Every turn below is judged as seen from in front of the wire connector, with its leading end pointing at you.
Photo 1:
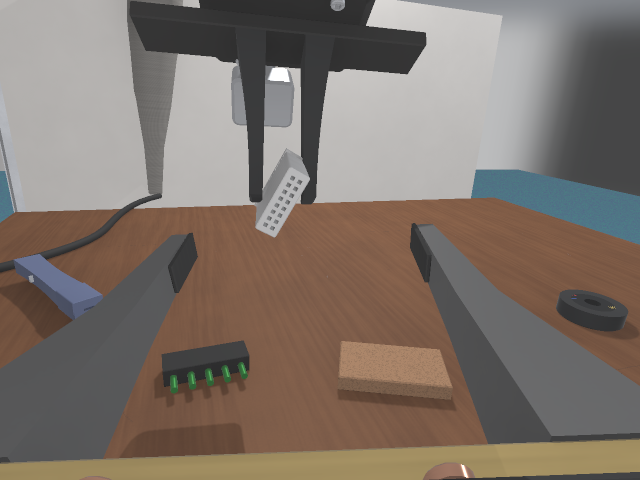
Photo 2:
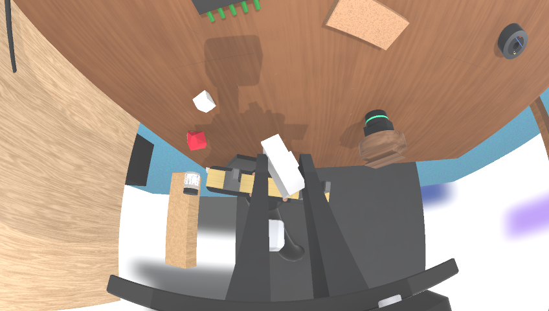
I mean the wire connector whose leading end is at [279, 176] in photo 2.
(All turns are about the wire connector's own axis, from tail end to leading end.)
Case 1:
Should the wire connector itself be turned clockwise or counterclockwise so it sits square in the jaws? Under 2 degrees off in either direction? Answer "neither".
Counterclockwise
